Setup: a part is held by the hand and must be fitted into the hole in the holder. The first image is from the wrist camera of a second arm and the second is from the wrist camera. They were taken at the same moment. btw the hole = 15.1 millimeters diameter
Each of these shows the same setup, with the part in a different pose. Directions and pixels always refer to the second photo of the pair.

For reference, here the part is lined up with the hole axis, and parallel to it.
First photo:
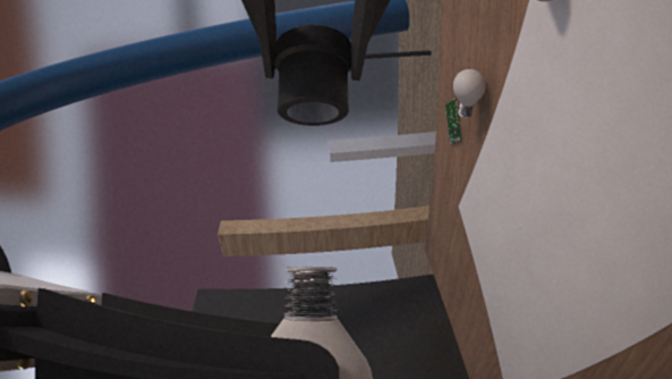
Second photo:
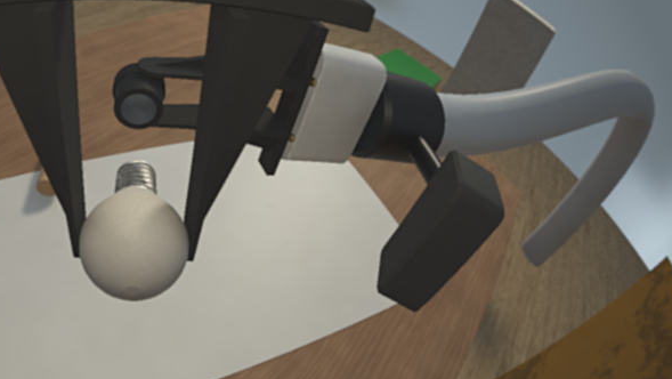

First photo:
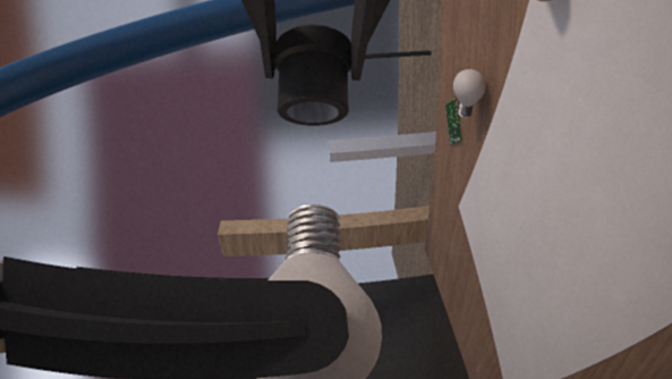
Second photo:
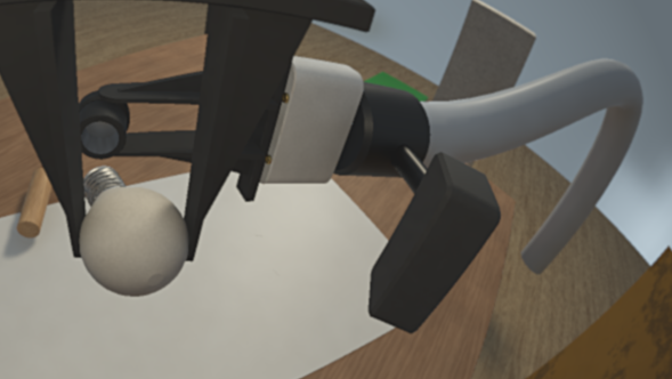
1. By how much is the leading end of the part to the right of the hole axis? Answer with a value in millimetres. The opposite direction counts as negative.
1.8
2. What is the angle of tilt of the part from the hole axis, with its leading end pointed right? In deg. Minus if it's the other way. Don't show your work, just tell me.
-20
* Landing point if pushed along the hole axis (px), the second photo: (104, 139)
